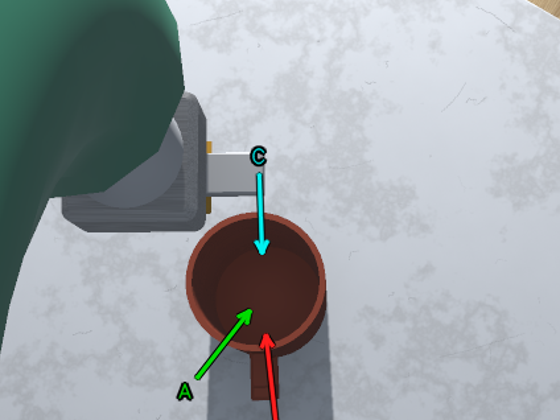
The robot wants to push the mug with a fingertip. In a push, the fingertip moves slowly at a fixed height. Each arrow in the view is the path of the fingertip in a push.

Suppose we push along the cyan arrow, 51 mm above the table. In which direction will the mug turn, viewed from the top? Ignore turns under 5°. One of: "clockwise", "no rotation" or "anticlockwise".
no rotation
